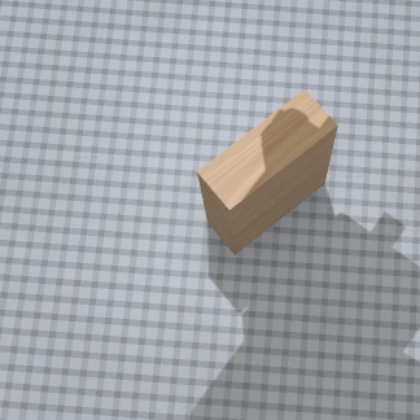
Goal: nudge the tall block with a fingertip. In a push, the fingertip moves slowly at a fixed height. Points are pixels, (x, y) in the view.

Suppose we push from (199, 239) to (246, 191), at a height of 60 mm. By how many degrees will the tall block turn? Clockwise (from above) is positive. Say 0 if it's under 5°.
0
